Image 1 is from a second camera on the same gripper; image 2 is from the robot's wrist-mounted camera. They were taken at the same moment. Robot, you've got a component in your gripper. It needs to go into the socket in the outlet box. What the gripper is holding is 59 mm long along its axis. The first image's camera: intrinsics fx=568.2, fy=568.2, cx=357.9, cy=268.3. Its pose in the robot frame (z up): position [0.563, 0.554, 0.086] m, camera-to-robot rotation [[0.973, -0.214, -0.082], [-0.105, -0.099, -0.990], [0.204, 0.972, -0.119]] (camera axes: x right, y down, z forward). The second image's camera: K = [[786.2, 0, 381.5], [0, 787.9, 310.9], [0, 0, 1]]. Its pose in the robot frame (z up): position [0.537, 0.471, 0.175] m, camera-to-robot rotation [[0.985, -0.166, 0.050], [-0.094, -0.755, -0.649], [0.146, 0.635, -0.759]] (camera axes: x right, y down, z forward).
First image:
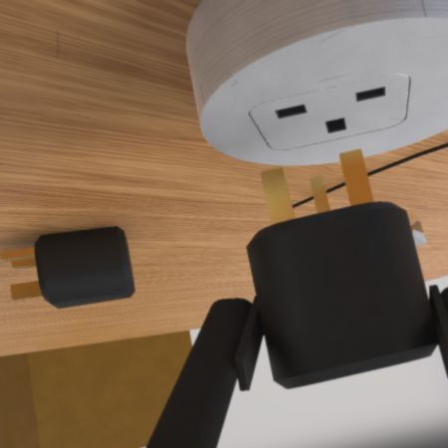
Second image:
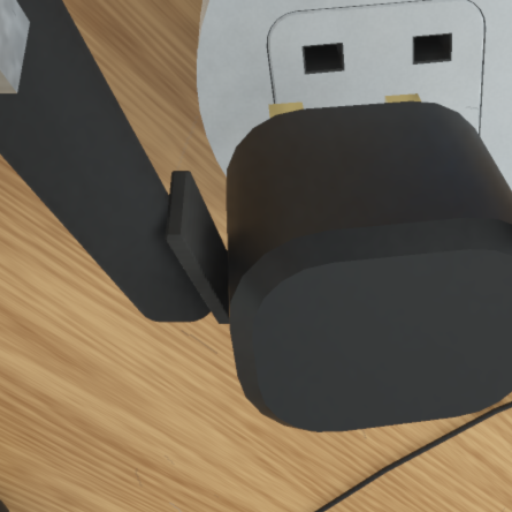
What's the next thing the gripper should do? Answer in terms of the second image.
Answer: Move the component 10 mm right and 3 mm to the near side. Then push it straight in.
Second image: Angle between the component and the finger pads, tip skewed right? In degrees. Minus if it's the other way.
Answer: -10
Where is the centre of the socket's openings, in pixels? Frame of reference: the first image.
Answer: [333, 116]
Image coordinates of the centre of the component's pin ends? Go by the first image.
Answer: [314, 172]
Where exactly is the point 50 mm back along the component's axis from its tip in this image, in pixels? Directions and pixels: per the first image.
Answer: [352, 340]
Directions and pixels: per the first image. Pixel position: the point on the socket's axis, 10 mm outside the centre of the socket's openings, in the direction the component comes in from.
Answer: [340, 149]
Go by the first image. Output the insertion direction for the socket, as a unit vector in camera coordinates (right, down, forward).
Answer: [-0.20, -0.97, 0.12]
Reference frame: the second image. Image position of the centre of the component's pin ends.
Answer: [345, 153]
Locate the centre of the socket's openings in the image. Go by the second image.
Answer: [379, 98]
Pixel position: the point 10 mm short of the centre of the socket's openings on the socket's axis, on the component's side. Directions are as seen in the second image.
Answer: [387, 120]
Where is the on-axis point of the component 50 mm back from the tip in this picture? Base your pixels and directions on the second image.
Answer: [389, 308]
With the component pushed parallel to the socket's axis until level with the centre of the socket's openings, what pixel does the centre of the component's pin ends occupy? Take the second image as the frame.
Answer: [338, 122]
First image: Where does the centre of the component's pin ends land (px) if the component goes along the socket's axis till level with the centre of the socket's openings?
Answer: [305, 128]
